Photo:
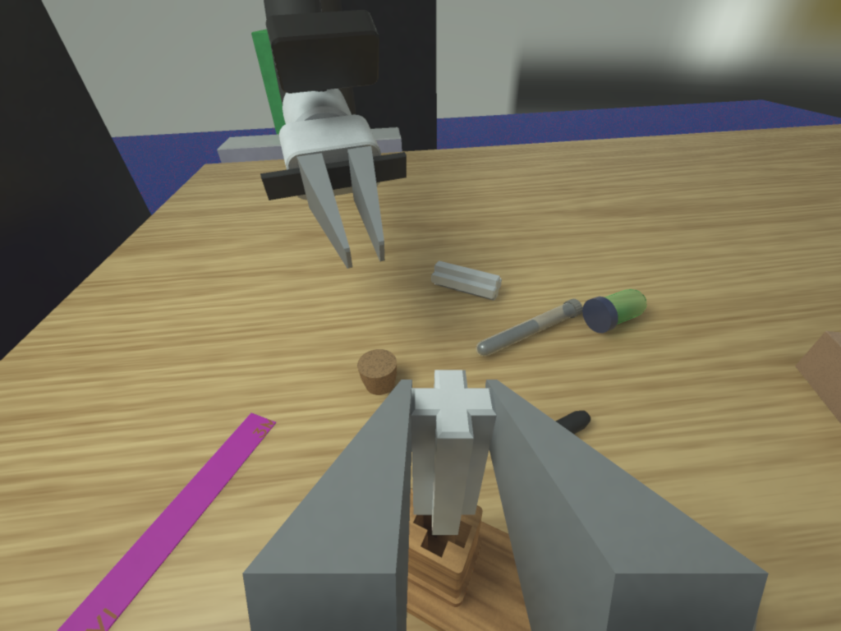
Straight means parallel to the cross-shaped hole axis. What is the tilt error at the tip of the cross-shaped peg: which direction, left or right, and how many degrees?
Left, 2°

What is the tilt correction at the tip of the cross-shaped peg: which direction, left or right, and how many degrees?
Right, 2°

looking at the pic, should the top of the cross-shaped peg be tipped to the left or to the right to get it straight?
left

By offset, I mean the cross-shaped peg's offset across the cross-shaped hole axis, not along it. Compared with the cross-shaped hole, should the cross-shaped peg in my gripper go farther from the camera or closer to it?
It should go farther from the camera.

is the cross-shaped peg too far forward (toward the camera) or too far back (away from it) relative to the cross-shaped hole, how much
too far forward, 1 mm

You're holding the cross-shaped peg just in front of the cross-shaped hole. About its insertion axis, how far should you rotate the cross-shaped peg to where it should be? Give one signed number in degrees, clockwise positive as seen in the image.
+26°

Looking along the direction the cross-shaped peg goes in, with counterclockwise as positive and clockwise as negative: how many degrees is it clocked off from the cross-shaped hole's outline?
26°

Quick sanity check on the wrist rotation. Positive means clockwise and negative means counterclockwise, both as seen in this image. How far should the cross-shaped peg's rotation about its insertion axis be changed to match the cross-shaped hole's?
26°
